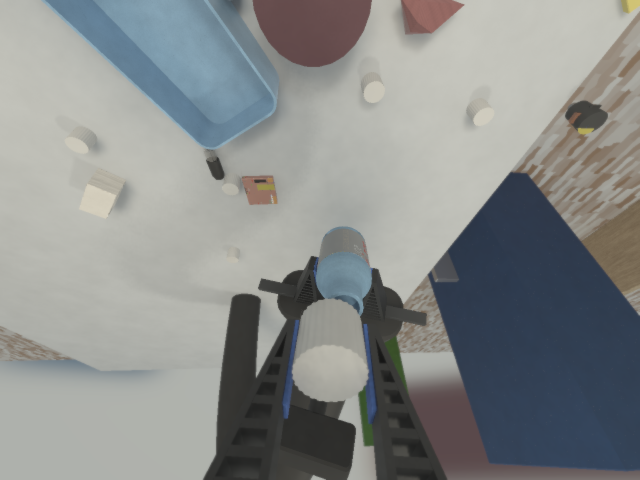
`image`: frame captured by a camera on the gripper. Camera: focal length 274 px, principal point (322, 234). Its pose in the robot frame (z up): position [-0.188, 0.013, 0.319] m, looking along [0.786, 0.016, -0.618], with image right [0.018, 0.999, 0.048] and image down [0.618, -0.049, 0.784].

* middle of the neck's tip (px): (344, 308)
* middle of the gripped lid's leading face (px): (330, 324)
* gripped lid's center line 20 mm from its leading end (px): (330, 367)
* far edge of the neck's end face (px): (343, 323)
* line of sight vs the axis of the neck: 38°
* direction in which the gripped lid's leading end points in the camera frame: [0.04, -0.36, 0.93]
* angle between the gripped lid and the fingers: 12°
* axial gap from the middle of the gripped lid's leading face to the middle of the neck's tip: 1.08 cm
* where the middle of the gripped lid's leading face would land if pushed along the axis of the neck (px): (331, 305)
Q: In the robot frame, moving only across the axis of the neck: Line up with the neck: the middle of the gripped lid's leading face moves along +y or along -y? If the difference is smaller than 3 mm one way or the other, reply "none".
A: +y
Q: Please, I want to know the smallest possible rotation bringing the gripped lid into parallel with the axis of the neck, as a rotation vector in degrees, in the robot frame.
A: [1, 2, 1]
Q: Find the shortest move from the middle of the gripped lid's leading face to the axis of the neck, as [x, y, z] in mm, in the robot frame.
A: [0.7, 5.0, 1.0]
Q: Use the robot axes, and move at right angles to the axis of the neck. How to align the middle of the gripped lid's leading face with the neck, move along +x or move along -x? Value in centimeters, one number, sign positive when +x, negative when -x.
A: 0.07
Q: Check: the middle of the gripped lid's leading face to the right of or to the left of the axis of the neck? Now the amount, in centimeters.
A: left, 0.51 cm
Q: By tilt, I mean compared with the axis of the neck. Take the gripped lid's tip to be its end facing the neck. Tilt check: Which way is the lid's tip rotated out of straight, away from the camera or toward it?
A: The tip is rotated 2° away from the camera.
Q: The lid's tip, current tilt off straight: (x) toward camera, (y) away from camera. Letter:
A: y
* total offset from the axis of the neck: 0.52 cm
